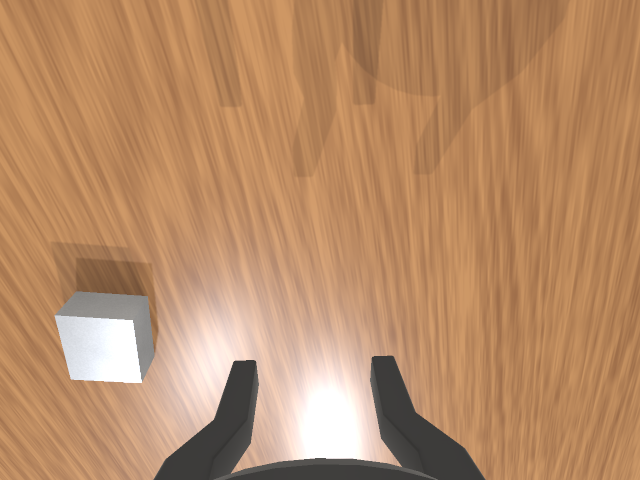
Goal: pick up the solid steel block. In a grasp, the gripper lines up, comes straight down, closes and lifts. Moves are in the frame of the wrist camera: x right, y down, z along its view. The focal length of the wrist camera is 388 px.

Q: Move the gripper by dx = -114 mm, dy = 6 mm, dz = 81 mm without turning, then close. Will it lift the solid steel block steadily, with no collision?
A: No

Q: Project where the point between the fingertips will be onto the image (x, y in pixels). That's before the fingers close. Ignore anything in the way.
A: (113, 333)

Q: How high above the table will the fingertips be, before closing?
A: -17 mm

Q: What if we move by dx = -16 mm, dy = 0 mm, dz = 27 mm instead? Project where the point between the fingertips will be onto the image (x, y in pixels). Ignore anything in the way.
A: (278, 350)

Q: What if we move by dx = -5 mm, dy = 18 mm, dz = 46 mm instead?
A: (304, 376)

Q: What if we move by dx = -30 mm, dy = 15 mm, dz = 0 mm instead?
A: (230, 413)

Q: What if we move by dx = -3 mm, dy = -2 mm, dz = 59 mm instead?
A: (310, 328)

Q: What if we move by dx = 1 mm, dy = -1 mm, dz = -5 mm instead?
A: (318, 374)

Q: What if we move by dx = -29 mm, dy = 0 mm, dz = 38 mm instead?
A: (252, 342)

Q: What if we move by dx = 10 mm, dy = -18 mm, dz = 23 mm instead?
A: (338, 308)
